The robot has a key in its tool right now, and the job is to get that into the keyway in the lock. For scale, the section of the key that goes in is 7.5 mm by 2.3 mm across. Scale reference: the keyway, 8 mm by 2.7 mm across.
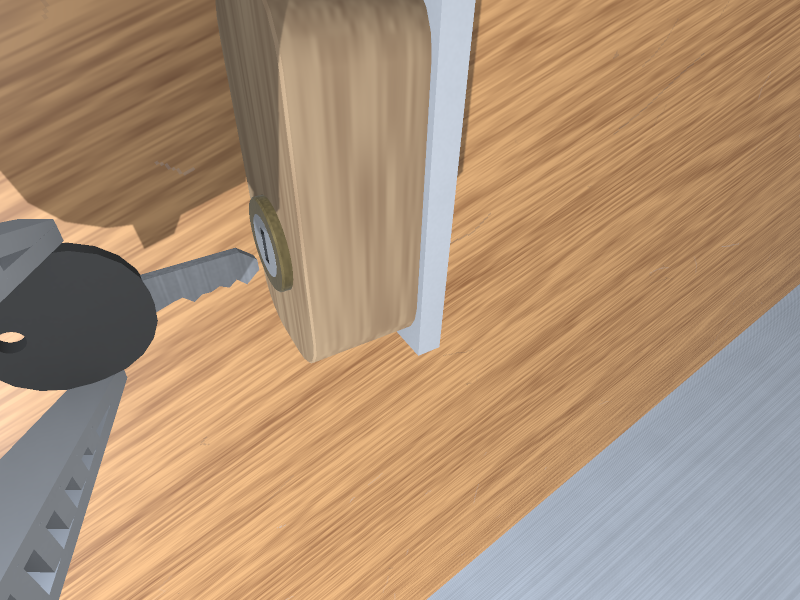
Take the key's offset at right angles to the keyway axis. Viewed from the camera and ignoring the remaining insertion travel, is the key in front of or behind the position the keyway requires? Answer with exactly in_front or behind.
in_front
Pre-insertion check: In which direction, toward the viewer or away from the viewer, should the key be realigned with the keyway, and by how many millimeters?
Away from the viewer, 4 mm
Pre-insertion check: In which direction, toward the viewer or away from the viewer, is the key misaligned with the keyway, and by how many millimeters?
Toward the viewer, 4 mm
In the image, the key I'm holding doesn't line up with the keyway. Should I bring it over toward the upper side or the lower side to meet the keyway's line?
upper
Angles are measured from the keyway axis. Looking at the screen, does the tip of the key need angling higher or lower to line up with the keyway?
Lower
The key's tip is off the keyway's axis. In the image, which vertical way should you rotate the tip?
Down
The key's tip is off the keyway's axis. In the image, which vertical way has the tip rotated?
Up
